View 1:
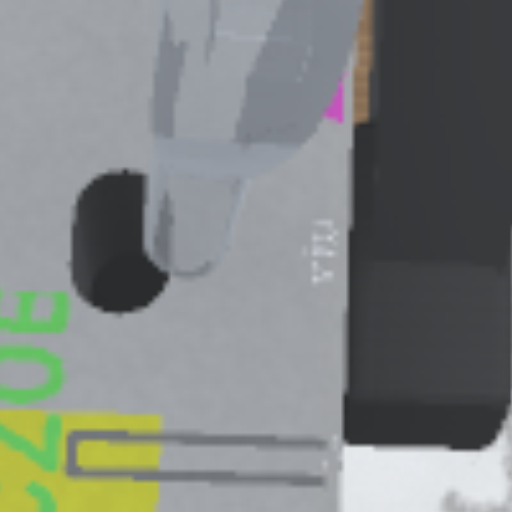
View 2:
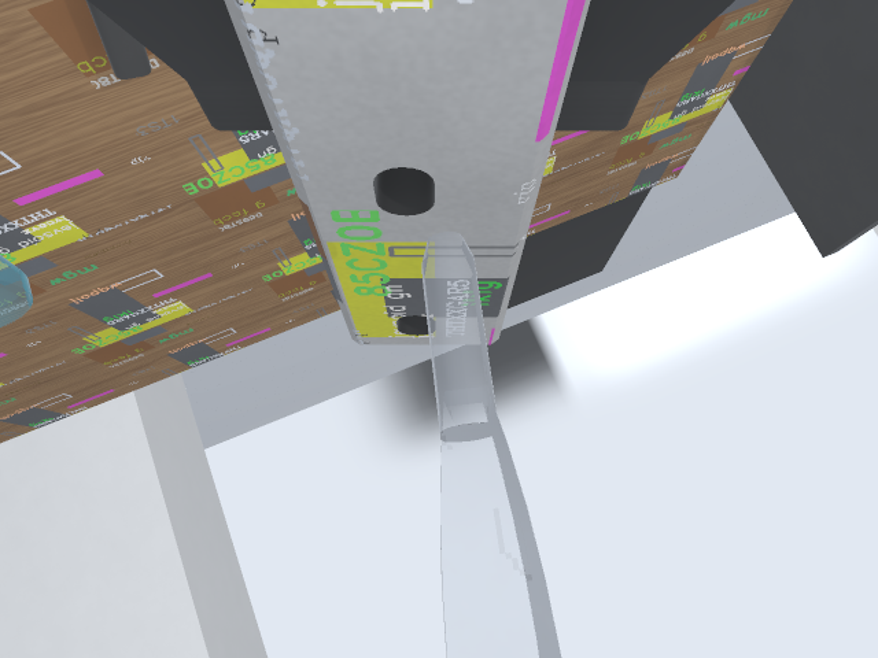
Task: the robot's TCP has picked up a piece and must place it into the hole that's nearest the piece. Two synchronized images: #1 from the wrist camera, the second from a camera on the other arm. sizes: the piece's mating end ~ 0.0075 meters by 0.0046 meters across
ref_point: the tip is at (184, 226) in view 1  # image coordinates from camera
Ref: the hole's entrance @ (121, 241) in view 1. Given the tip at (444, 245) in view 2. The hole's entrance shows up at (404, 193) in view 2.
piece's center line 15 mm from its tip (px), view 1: (210, 120)
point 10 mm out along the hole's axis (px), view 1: (111, 177)
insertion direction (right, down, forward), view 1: [-0.09, 0.29, 0.95]
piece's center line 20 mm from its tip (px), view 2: (473, 469)
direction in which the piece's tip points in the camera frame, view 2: [-0.11, -0.93, 0.34]
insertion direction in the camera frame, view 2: [0.00, -0.94, 0.33]
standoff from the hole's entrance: 0.005 m
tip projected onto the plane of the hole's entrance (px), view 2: (444, 197)
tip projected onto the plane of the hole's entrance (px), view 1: (187, 256)

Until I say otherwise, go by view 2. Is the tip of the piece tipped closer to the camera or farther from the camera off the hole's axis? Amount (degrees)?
1° farther

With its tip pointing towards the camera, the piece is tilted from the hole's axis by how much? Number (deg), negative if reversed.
-1

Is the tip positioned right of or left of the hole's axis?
right

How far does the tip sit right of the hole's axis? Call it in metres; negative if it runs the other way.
0.004

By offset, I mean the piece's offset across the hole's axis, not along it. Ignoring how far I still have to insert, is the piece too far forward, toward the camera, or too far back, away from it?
It's too far back.

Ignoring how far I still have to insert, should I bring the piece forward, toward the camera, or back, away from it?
I should bring it forward.

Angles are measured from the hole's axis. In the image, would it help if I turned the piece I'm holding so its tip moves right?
Yes

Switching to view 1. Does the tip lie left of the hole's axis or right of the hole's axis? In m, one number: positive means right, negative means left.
0.003

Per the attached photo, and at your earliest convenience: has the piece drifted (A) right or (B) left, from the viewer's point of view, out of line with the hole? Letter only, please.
A
